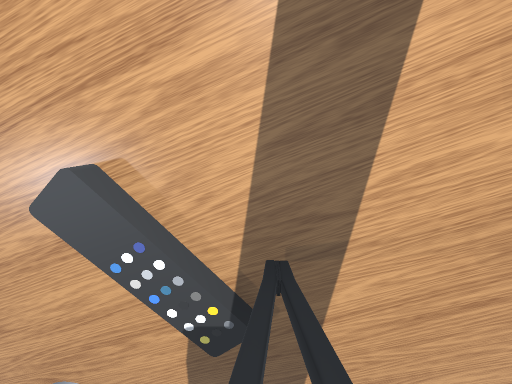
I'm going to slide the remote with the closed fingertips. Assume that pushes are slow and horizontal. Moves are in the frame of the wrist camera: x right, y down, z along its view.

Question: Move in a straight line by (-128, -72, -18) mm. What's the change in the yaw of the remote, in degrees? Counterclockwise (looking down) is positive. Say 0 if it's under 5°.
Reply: 0
